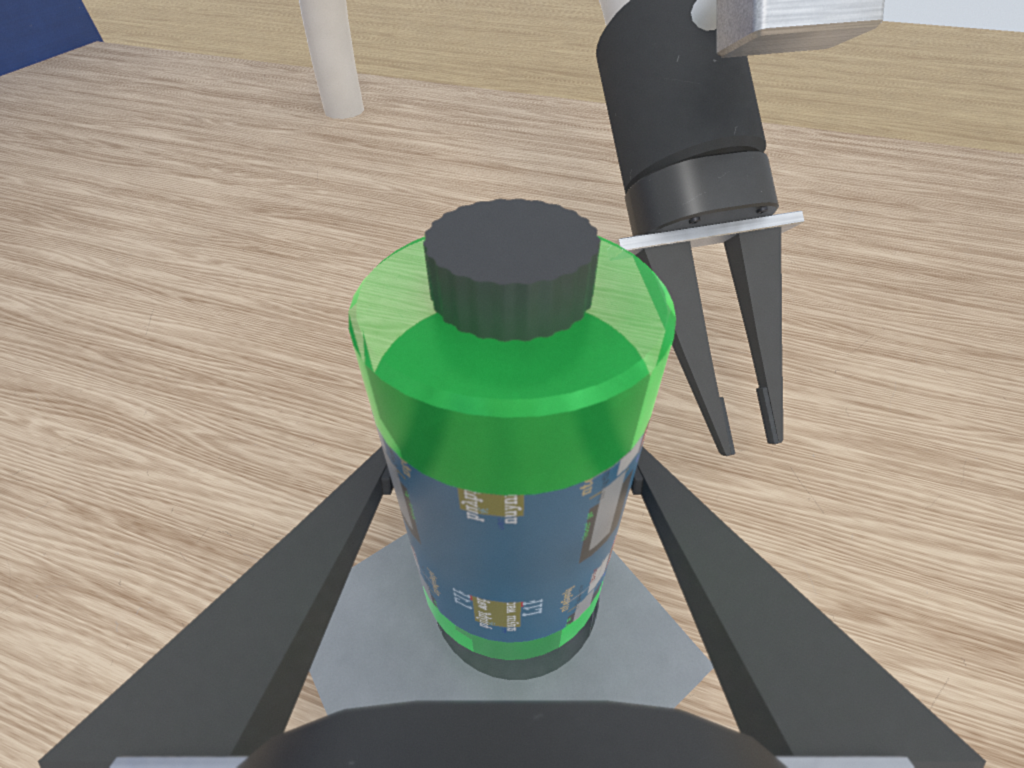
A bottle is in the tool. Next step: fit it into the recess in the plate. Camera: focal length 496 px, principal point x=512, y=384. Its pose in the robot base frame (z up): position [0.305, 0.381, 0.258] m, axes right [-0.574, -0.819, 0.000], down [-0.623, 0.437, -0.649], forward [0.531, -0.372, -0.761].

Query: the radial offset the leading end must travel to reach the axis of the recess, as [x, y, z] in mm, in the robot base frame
[2.0, -3.3, 0.0]
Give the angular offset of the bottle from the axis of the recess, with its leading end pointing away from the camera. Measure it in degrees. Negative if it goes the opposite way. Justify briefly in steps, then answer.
If it were straight, the bottle would be seen about 20° from end-on
It's seen about 26° from end-on
Its tail end leans 26 - 20 = 6° farther from the camera, so its leading end points closer to the camera
=> -6
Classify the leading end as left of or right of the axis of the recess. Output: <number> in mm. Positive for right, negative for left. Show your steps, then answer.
Leading end at x=512, y=564, recess at x=515, y=584
Gap along the axis ≈ 32.0 mm
Pushed straight in, it lands at x=512, y=593
Its miss has a component of 3.7 px left
Scale that way ≈ 2.36 px/mm
Offset = 3.7 / 2.36 = 1.6 mm
=> -1.6
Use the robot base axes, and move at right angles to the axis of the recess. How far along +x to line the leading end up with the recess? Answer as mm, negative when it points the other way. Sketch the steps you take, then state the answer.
Move right ≈ 1.5 mm, along [-0.58, -0.81, 0.00]
Move farther from the camera ≈ 3.5 mm, along [0.81, -0.58, 0.00]
x: 1.5 × -0.58 + 3.5 × 0.81 = 2.0 mm
=> 2.0
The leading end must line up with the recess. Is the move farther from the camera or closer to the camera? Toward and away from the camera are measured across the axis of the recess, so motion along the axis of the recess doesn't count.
Farther
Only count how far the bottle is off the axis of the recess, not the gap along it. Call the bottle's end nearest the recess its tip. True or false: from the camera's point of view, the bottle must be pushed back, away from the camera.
True
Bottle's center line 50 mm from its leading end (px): x=512, y=488
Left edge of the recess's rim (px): x=432, y=583
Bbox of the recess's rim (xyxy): [432, 507, 599, 680]
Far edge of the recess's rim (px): x=516, y=507
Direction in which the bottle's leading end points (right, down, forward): [0.00, 0.72, 0.70]
